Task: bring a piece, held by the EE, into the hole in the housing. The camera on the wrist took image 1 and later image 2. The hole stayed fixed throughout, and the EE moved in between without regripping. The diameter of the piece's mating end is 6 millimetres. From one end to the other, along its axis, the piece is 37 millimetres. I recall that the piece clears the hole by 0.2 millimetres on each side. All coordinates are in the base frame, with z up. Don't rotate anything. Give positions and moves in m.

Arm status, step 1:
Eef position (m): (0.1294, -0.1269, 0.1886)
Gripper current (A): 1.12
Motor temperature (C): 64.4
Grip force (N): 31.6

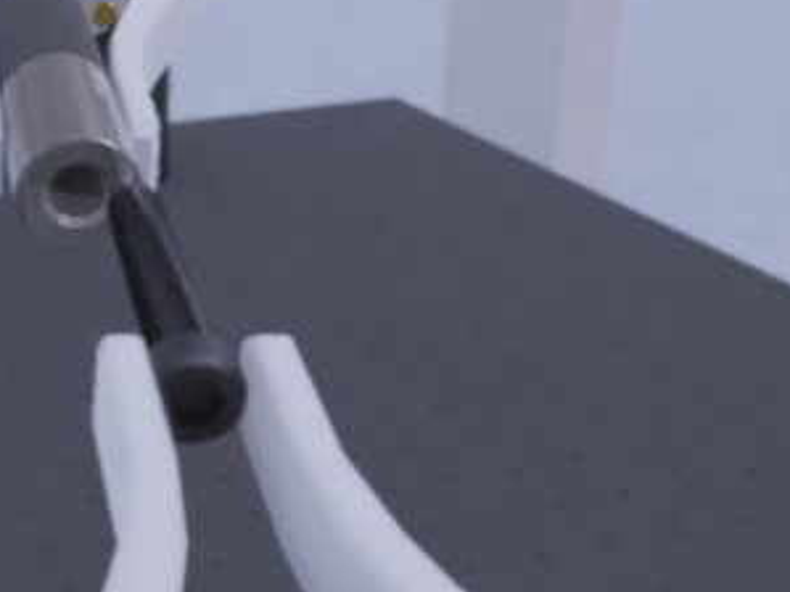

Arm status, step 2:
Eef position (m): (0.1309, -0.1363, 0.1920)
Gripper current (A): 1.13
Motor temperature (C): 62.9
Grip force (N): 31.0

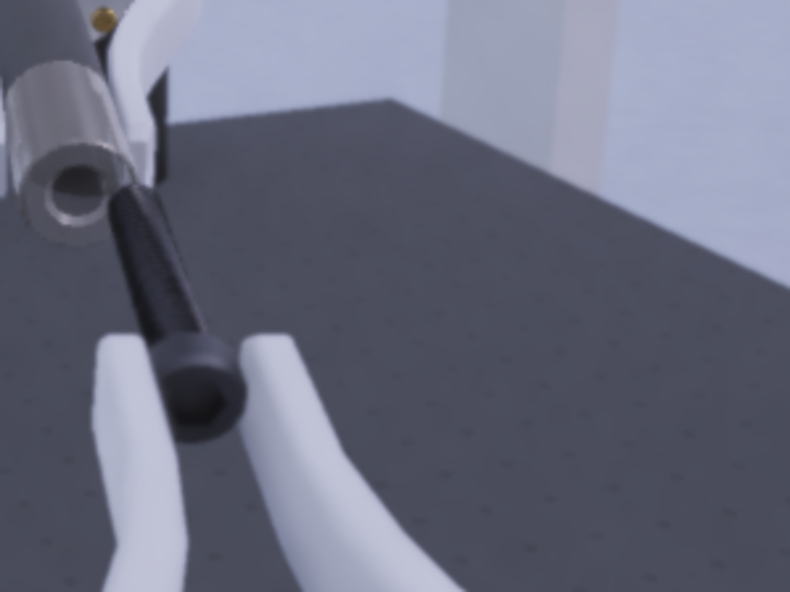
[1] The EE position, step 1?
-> (0.1294, -0.1269, 0.1886)
